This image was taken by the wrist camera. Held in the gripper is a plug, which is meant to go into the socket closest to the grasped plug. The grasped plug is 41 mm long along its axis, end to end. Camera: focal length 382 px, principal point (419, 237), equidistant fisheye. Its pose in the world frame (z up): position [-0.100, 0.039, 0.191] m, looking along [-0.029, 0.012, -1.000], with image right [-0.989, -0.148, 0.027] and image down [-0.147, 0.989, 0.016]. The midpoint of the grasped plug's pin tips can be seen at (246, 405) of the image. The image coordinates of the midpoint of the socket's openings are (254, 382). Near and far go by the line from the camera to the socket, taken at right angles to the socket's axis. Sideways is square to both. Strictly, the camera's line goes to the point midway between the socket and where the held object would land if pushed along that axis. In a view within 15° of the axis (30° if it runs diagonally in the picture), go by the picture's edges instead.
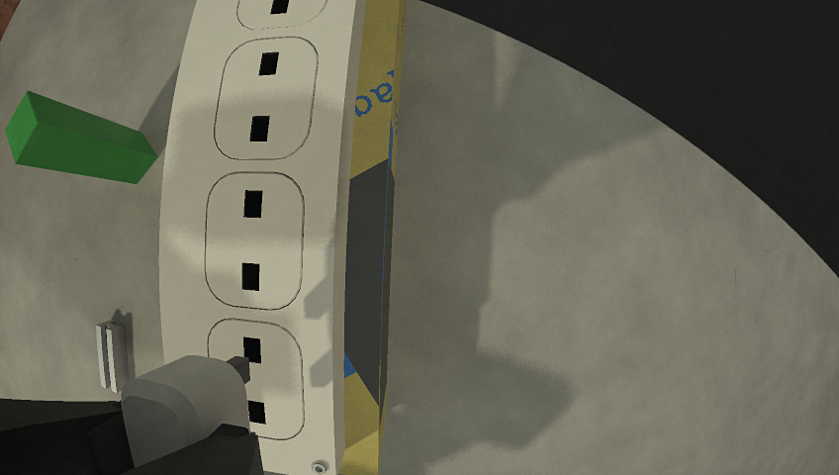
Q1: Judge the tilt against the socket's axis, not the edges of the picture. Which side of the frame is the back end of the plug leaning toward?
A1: Left
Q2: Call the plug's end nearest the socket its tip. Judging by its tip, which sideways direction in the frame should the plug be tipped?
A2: Left
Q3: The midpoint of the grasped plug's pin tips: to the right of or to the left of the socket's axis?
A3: right
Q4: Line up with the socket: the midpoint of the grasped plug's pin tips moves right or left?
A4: left
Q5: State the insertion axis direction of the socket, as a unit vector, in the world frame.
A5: [0.00, 0.00, -1.00]
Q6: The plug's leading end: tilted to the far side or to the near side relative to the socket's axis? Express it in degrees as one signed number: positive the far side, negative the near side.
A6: 1
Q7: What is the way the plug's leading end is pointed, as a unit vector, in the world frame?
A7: [-0.03, 0.05, -1.00]
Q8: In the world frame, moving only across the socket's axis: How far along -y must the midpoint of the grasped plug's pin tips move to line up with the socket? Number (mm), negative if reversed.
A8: -1.9
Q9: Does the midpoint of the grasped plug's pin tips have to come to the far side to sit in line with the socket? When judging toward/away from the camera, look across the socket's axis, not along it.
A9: yes
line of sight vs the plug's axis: 35°
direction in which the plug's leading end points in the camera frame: [0.00, 0.04, 1.00]
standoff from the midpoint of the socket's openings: 19.0 mm
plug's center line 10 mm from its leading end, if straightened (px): (232, 421)
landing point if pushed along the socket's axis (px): (269, 380)
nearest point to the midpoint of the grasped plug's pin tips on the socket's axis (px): (229, 406)
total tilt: 3°
